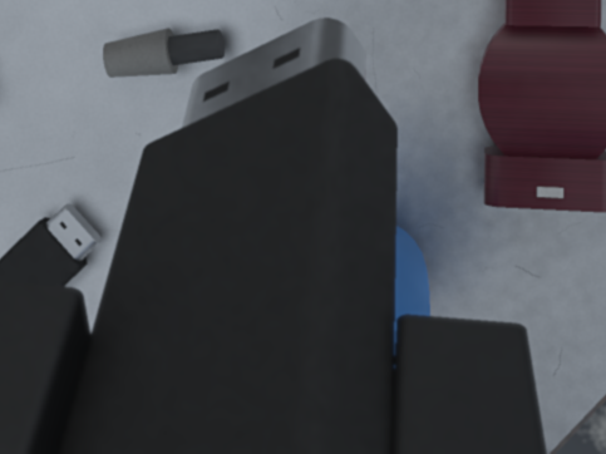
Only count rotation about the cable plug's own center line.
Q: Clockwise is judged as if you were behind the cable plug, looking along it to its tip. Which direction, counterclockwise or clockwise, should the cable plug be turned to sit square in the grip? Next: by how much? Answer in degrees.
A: Clockwise, 31°
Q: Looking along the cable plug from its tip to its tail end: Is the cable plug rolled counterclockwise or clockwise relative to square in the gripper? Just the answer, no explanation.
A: Clockwise
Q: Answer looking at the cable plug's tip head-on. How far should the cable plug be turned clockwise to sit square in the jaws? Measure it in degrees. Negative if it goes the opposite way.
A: -31
